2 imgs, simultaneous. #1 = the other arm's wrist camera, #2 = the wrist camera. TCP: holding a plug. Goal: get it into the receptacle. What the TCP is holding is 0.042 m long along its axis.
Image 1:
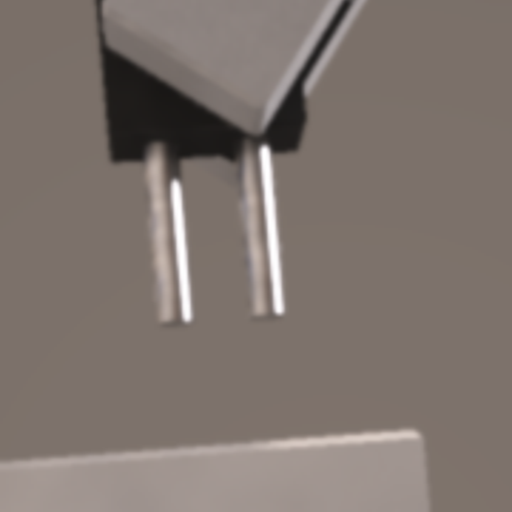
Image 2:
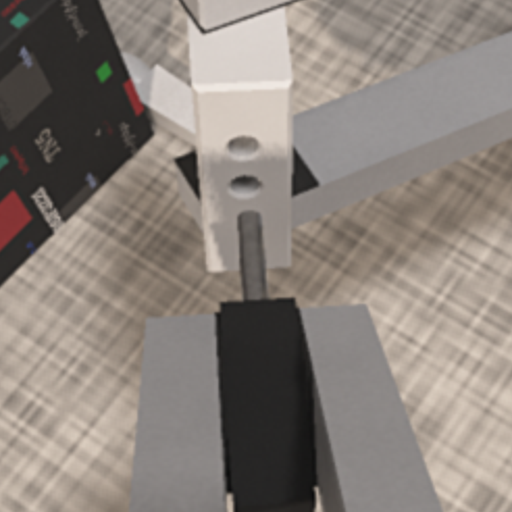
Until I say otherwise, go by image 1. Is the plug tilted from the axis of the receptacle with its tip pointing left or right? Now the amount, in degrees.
0°
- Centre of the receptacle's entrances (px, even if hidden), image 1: [233, 452]
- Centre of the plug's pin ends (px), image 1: [222, 320]
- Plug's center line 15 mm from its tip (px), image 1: [206, 149]
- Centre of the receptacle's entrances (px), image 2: [244, 168]
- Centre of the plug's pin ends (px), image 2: [250, 236]
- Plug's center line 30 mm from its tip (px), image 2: [267, 440]
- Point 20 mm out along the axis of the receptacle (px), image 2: [254, 290]
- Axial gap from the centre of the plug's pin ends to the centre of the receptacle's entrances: 12 mm
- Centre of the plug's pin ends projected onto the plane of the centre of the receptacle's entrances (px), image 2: [244, 168]
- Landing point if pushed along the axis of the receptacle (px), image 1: [233, 452]
